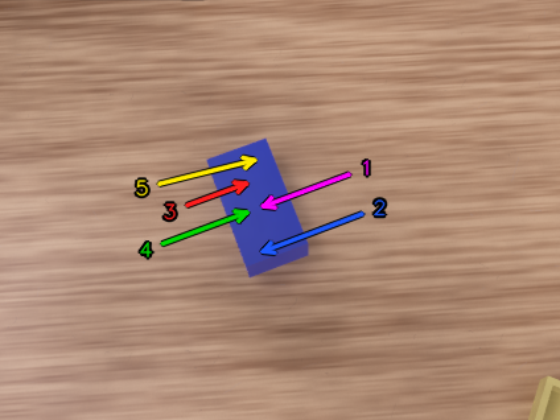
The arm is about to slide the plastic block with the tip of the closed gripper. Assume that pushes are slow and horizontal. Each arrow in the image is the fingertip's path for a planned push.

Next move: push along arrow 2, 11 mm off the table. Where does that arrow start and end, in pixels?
From (362, 213) to (262, 251)

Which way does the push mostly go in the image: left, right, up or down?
left

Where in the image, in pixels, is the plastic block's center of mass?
(257, 207)

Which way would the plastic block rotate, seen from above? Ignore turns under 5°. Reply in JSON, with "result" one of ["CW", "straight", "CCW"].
{"result": "CW"}
